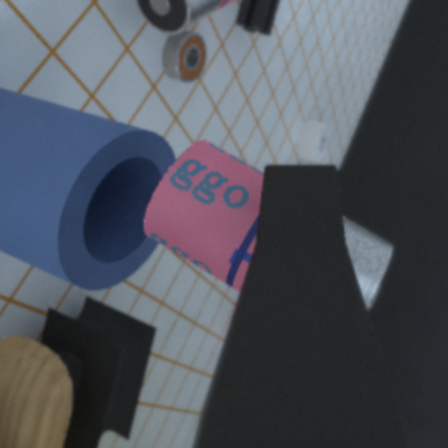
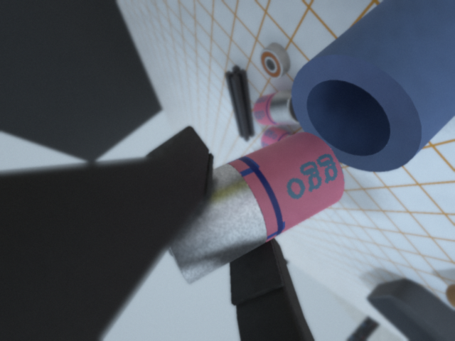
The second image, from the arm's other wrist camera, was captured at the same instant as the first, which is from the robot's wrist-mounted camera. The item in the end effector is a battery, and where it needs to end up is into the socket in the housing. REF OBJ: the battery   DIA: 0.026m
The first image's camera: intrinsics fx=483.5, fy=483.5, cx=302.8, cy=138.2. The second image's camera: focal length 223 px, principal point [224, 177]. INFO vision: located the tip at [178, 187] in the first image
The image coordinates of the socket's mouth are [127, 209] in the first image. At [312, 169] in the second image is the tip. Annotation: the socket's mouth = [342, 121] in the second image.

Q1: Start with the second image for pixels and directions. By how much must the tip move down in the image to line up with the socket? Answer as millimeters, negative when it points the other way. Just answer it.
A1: -4.6
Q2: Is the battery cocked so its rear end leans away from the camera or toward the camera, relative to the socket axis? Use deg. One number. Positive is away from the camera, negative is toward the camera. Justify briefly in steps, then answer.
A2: If it were straight, the battery would be seen about 64° from end-on
It's seen about 55° from end-on
Its rear end leans 64 - 55 = 9° toward the camera, so its tip points away from the camera
Answer: -9
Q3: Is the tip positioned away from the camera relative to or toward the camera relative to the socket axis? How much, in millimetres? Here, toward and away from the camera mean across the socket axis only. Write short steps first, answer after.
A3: The second image: tip at [312, 169], socket at [342, 121]
The first image: tip at [178, 187], socket at [127, 209]
Let g be the gap along the axis, d the offset away from the second image's camera, and s the offset downward in the second image
s ≈ 4.6 mm
In the second image it looks 16.3 mm out along the axis: 0.79 g + 0.61 d - 0.02 s = 16.3
In the first image it looks -8.9 mm across the axis (down is positive): -1.0 d - 0.03 s = -8.9
Solving: g = 14.0 mm, d = 8.8 mm
Answer: 8.8 mm away
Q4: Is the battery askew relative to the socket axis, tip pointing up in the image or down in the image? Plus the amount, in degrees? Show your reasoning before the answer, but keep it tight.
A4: Tip at [312, 169]
30 mm back along its center line: [232, 207]
If it were straight, that would be at [245, 230]
The difference has a component of 24.8 px up in the image
At about 3.34 px/mm, that's 24.8 / 3.34 = 7.4 mm
Its rear end leans asin(7.4 / 30) = 14° that way, so its tip points down in the image
Answer: 14° down
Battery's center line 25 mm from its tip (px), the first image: [269, 240]
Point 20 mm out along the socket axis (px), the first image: [193, 234]
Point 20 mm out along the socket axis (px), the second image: [296, 162]
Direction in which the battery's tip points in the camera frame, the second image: [0.88, -0.39, 0.25]
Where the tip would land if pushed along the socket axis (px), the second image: [340, 142]
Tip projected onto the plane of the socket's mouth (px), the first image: [132, 171]
